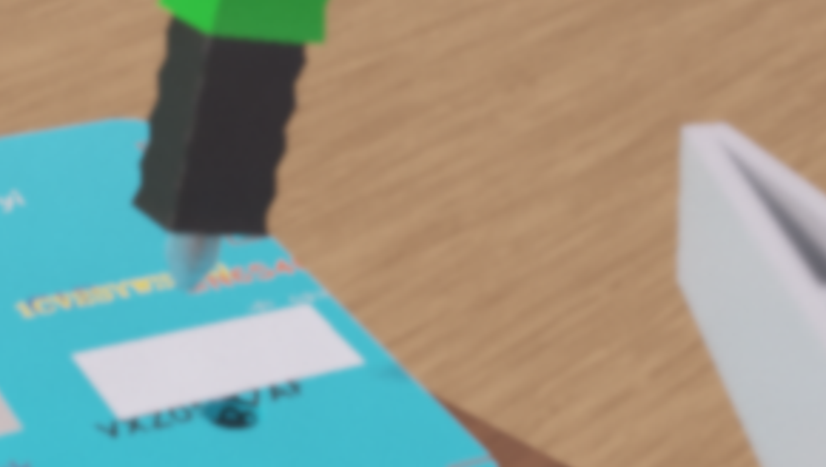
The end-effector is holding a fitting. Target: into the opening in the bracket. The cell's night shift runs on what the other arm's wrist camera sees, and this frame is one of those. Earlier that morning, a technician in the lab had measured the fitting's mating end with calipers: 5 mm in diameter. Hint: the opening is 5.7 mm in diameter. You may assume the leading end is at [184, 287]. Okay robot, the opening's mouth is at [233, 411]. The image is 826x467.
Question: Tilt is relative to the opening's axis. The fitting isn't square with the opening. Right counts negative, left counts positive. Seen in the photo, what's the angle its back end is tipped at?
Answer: -8°
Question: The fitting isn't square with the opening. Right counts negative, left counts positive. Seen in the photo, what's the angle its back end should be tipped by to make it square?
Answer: 8°
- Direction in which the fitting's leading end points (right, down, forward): [-0.20, 0.95, 0.25]
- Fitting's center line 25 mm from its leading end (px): [239, 30]
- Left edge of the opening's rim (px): [203, 409]
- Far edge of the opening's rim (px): [233, 394]
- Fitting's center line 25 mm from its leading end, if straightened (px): [198, 44]
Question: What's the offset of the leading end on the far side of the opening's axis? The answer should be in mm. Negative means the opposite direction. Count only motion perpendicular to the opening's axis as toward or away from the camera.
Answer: 3.9
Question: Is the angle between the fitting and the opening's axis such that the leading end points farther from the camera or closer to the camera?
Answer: Closer
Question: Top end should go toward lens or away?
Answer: toward
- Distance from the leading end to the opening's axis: 6.6 mm
